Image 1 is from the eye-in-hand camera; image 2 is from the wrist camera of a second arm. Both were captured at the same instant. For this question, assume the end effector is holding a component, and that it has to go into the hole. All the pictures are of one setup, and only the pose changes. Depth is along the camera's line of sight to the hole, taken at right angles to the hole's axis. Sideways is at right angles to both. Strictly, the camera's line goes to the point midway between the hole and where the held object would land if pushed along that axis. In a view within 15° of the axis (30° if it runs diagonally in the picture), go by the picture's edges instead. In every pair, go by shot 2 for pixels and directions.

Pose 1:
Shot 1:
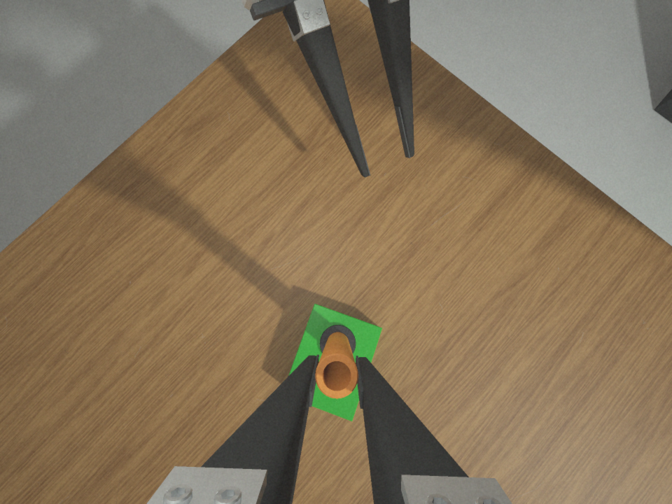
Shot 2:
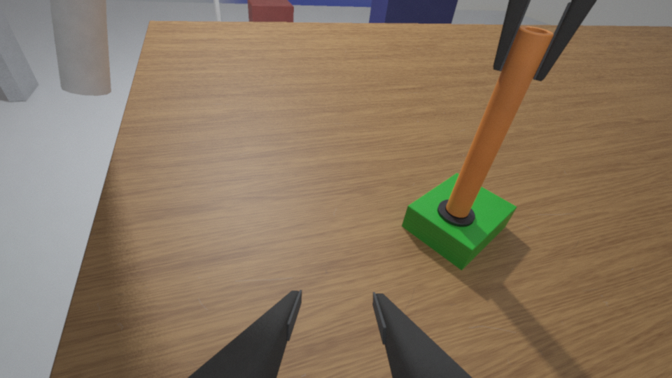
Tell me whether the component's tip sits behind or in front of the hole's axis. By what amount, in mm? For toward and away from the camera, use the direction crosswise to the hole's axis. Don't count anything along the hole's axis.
0.1 mm in front
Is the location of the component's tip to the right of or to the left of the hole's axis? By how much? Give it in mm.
0.0 mm
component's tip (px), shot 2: [457, 209]
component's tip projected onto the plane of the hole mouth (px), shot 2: [456, 211]
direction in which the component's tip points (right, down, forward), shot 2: [-0.09, 0.77, 0.63]
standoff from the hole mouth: 1.5 mm

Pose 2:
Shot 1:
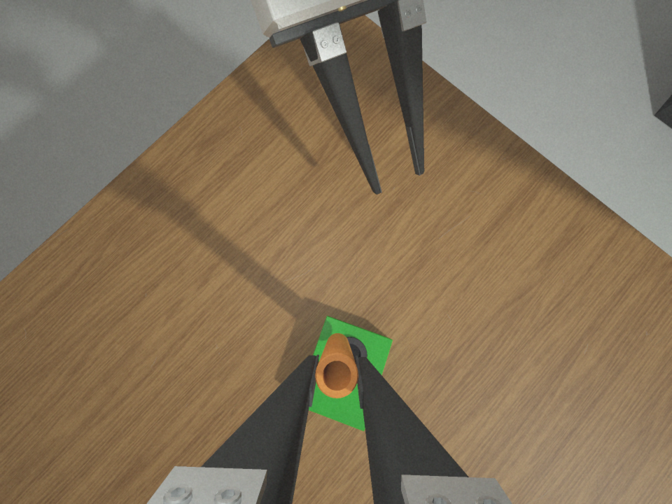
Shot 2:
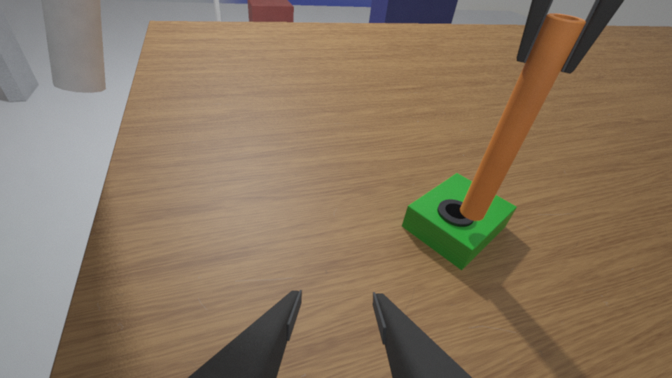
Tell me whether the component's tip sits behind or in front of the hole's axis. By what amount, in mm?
9.0 mm in front
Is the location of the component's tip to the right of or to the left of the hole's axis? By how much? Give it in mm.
10.6 mm right
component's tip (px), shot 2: [472, 212]
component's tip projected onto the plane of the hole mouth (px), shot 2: [467, 223]
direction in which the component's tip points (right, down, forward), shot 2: [-0.09, 0.77, 0.63]
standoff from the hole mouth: 11.3 mm
